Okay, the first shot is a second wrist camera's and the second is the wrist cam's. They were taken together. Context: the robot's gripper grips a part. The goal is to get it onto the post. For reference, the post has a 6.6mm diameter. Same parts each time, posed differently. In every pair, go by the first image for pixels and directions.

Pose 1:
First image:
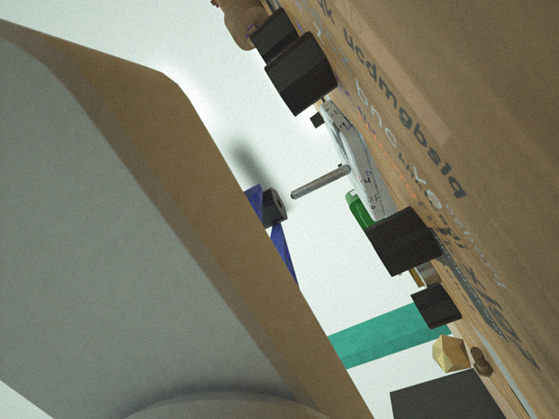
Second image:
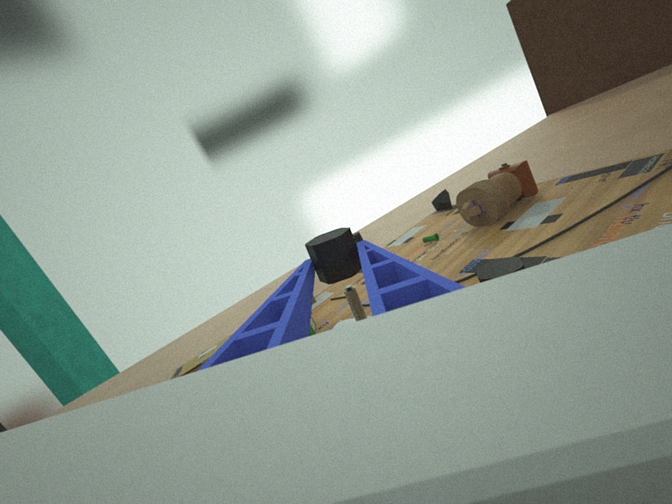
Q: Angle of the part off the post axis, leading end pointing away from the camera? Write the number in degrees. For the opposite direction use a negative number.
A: 0

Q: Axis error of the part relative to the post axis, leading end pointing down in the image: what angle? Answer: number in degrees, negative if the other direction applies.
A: 1

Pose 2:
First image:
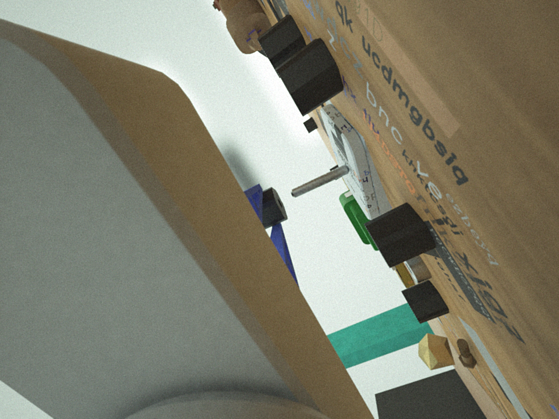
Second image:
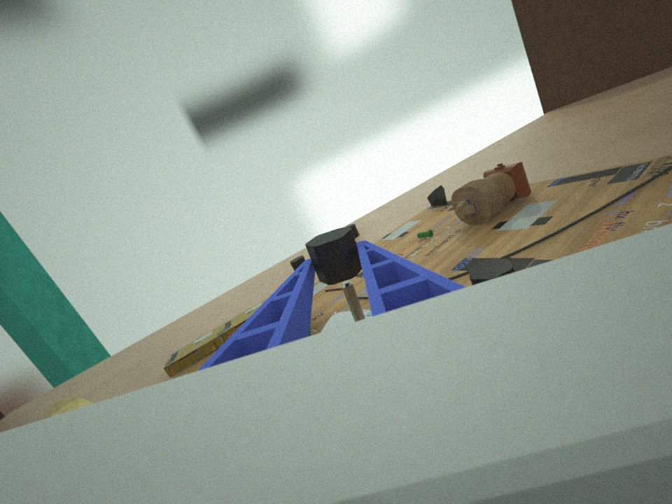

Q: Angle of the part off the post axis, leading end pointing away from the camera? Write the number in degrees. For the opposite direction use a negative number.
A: 0

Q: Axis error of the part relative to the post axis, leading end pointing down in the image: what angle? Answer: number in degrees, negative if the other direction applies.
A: 0

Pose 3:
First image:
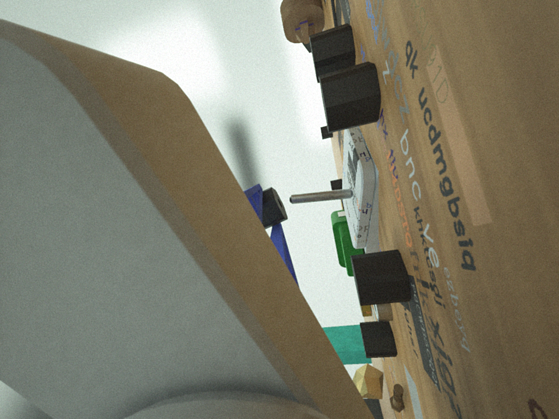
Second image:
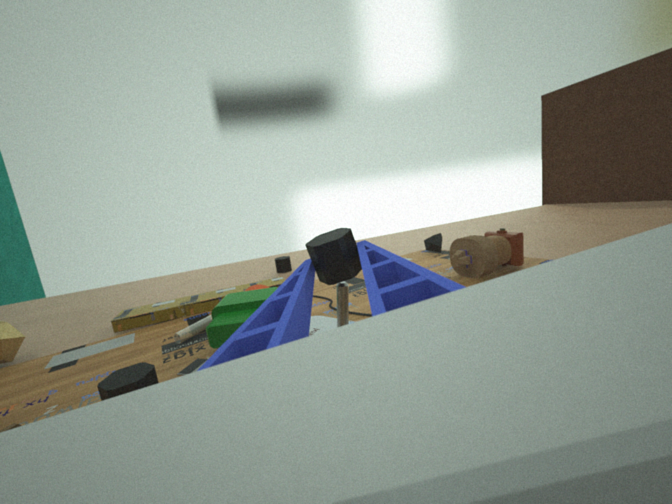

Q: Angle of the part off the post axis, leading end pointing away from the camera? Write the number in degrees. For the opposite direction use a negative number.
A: -2

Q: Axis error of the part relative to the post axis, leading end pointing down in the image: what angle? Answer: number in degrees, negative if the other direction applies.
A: -19
